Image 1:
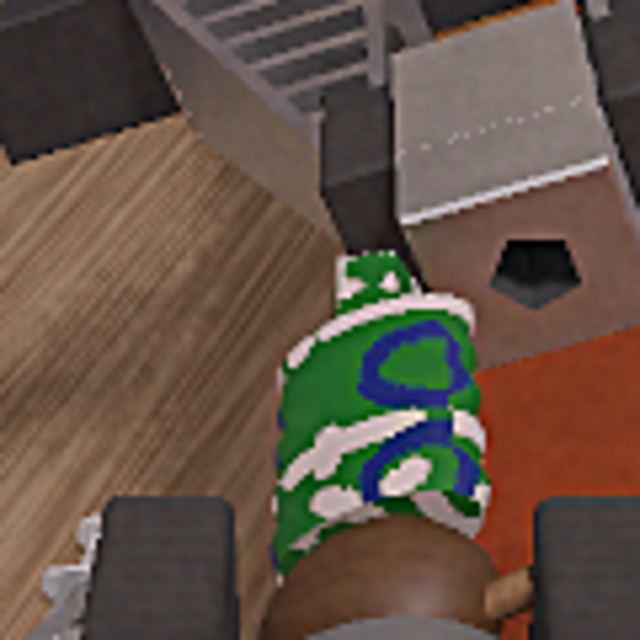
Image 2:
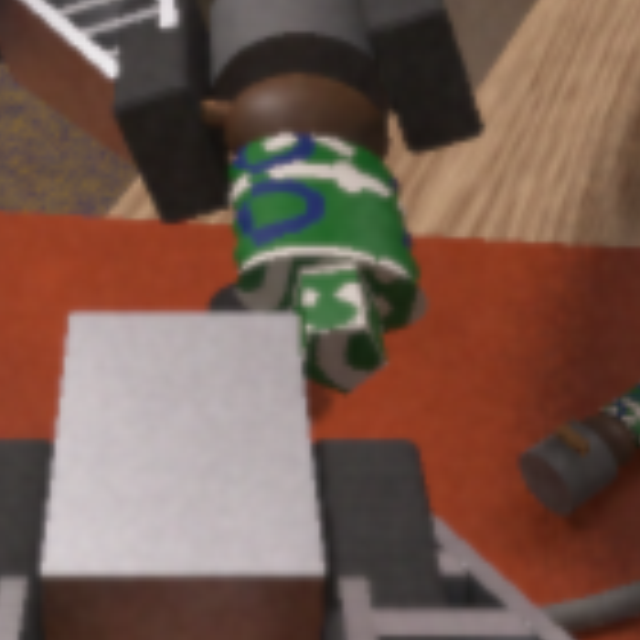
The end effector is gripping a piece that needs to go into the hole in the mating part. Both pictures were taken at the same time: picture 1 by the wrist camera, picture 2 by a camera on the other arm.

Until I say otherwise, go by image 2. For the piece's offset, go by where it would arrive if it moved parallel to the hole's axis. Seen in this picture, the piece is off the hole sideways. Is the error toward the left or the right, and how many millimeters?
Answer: Toward the right, 12.1 mm

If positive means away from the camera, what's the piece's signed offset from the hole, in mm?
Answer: -2.5 mm
